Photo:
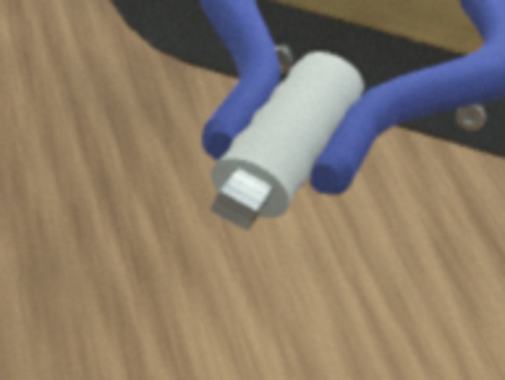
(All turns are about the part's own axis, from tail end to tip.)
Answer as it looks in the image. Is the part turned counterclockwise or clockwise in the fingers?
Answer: clockwise

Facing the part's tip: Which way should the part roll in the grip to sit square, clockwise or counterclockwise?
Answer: counterclockwise

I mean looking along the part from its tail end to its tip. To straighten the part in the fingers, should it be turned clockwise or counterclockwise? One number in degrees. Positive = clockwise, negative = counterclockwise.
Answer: +12

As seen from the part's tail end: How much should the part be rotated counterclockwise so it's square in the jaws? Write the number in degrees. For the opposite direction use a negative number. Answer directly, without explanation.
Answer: -12
